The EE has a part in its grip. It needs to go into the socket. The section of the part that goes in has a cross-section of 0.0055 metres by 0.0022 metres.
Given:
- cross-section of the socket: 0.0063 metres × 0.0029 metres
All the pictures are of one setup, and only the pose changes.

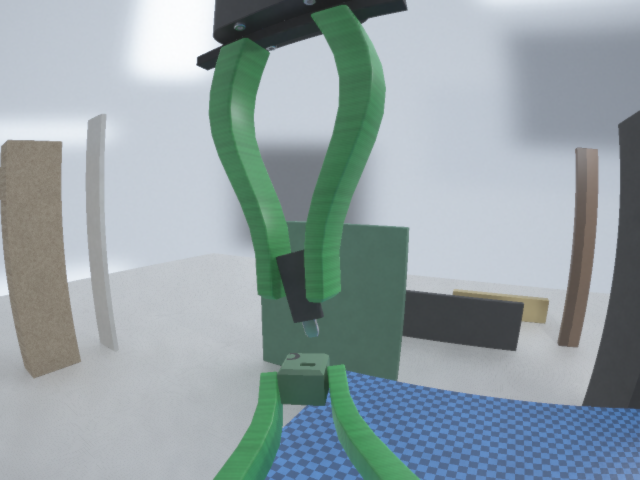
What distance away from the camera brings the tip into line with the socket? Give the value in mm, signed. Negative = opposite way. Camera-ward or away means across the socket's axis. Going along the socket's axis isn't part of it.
-1.4
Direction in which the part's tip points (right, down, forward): [0.26, 0.96, 0.06]
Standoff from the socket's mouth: 11.8 mm

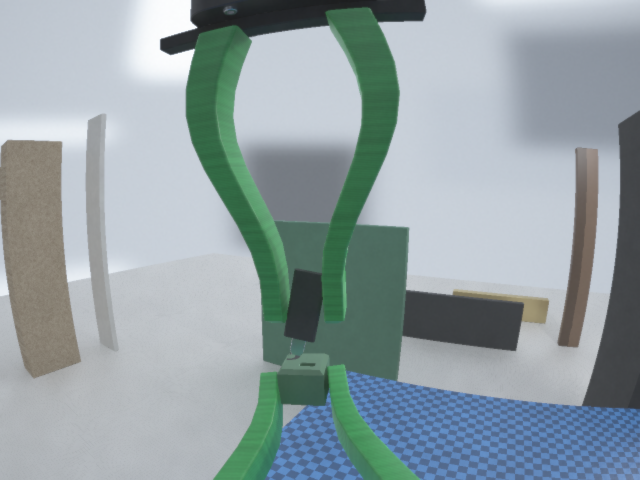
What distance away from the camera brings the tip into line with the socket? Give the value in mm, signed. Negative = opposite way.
-0.5
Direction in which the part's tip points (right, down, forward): [-0.17, 0.98, 0.13]
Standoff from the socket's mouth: 4.6 mm

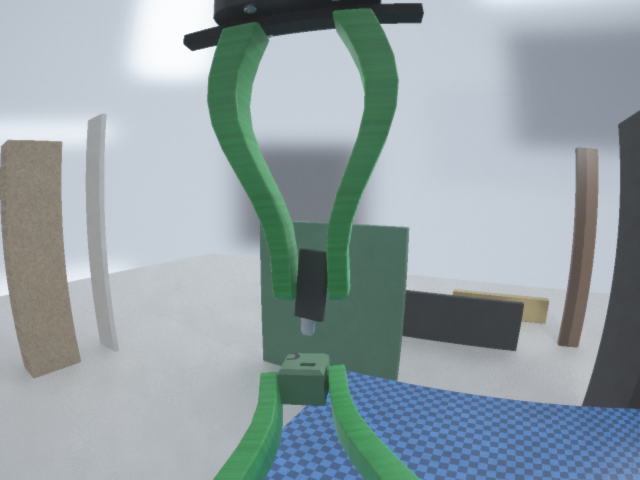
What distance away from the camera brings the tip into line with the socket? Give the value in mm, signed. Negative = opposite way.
-3.4
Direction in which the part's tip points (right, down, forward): [-0.09, 0.99, 0.15]
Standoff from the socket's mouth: 11.9 mm

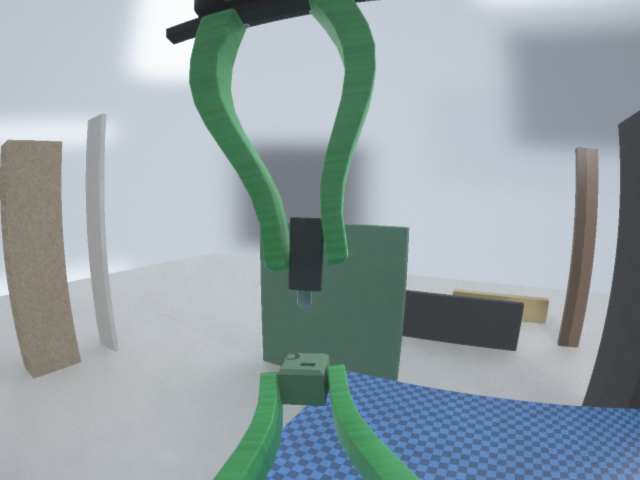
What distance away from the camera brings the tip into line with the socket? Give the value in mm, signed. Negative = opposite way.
-0.3
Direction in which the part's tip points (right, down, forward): [-0.04, 0.98, 0.21]
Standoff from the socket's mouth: 24.6 mm

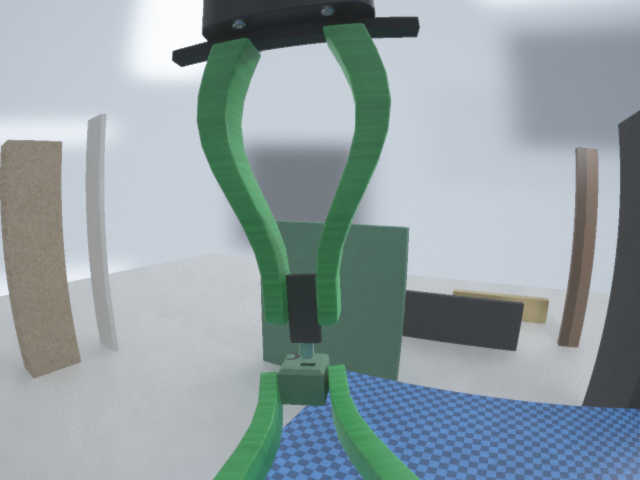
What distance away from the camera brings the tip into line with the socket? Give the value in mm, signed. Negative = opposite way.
0.0
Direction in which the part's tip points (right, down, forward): [0.05, 0.99, 0.12]
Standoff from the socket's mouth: 2.8 mm

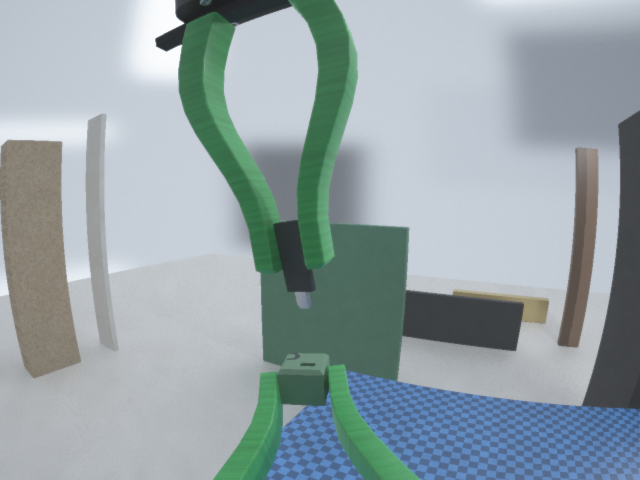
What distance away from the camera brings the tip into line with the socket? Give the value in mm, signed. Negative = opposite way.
-1.9
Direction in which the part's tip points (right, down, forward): [0.19, 0.97, 0.18]
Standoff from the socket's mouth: 23.8 mm

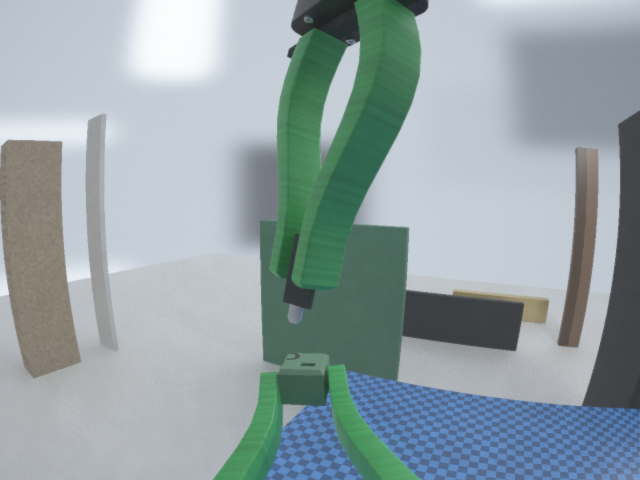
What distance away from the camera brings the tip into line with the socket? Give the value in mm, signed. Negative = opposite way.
-1.0
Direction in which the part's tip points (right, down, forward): [-0.19, 0.98, 0.06]
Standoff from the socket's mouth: 18.2 mm

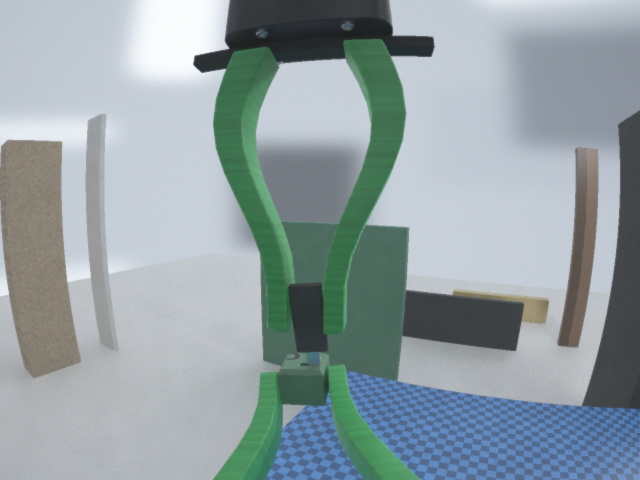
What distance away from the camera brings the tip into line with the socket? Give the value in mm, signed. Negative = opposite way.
2.2
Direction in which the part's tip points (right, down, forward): [0.11, 0.97, 0.21]
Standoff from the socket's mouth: 0.3 mm
